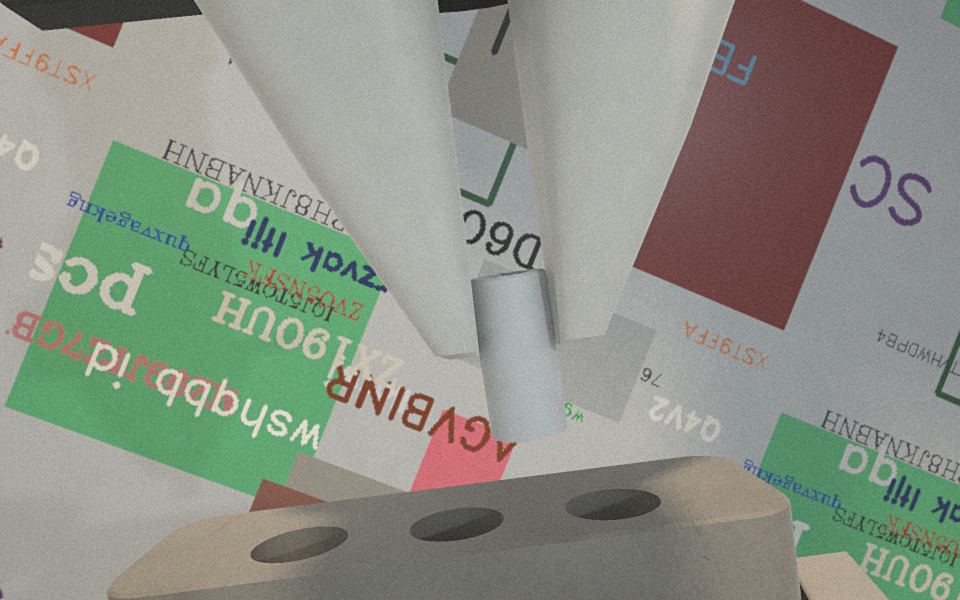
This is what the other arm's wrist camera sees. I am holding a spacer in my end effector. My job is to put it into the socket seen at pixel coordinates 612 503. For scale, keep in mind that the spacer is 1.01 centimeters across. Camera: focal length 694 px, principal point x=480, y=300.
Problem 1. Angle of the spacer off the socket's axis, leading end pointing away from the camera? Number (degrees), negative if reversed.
4

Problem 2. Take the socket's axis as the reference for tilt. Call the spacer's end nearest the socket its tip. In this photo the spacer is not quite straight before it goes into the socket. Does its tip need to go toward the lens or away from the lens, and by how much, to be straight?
Toward the lens, 4°

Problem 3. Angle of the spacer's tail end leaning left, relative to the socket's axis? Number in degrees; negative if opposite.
1

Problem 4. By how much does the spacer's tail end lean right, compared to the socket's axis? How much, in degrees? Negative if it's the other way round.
-1

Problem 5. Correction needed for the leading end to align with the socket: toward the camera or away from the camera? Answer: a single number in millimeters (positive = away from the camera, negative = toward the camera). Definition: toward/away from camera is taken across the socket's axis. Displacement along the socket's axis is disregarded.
2.5

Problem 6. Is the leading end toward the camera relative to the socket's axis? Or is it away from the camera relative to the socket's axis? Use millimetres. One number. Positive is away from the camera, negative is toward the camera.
-2.5
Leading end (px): x=529, y=430
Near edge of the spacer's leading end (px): x=528, y=441
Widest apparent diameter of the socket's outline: 96 px
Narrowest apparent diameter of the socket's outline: 31 px
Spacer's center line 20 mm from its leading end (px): x=507, y=280
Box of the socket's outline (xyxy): [564, 488, 660, 520]
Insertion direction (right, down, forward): [0.12, 0.99, 0.02]
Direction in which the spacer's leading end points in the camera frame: [0.15, 0.99, 0.08]
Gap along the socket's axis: 11.5 mm
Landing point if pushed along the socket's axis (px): x=540, y=516
